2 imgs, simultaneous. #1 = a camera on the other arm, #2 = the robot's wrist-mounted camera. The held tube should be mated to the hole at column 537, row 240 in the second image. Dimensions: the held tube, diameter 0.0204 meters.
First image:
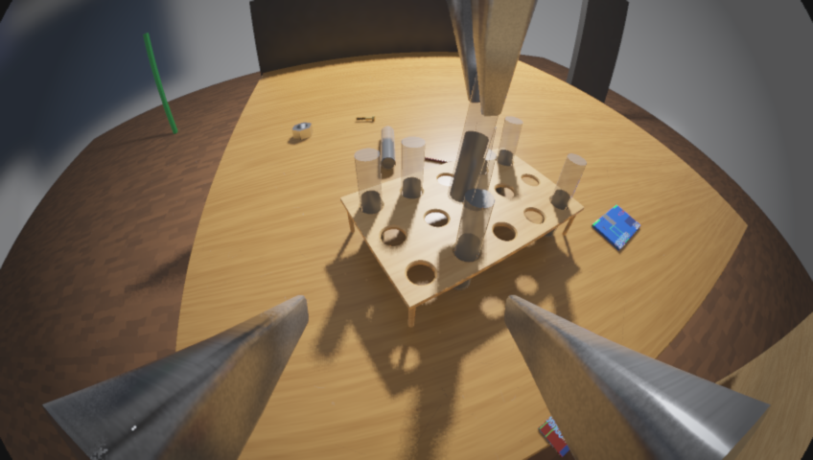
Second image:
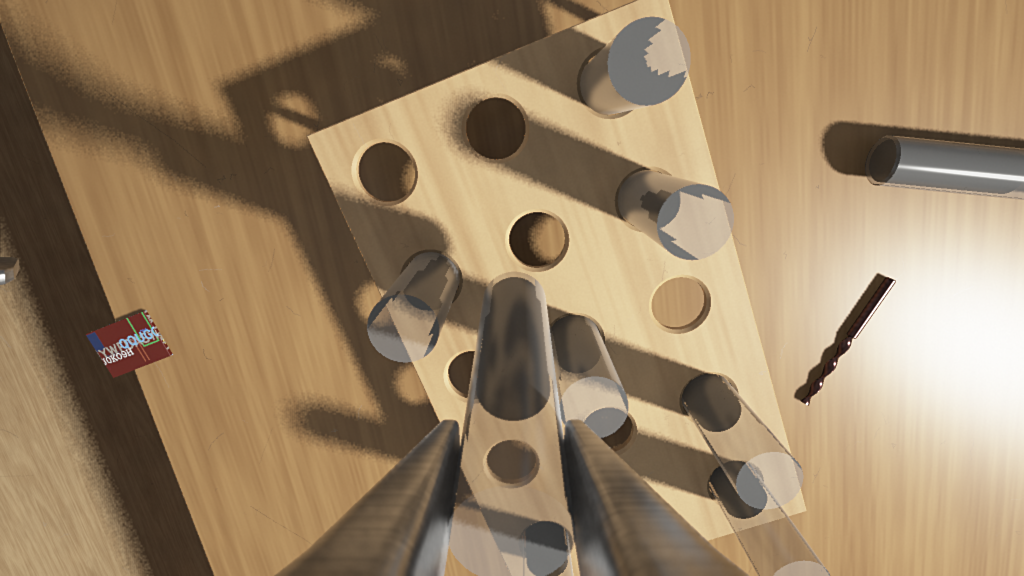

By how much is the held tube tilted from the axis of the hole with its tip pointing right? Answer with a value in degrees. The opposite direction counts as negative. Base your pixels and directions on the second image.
0
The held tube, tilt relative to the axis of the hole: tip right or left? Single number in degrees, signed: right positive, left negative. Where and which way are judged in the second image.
0
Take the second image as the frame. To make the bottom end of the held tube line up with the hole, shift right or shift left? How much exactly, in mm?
Right, 8 mm
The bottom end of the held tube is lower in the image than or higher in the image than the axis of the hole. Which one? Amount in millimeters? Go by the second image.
Lower, 14 mm
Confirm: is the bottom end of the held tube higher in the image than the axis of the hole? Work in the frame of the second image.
No
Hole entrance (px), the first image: (436, 217)
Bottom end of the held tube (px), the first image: (459, 197)
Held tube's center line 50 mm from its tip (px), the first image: (475, 141)
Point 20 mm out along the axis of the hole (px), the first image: (438, 199)
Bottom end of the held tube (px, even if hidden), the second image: (514, 299)
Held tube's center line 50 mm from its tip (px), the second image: (513, 381)
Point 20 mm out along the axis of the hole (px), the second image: (539, 252)
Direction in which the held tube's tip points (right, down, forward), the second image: [0.01, -0.37, 0.93]
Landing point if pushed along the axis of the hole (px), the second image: (514, 277)
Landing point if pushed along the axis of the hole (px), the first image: (455, 222)
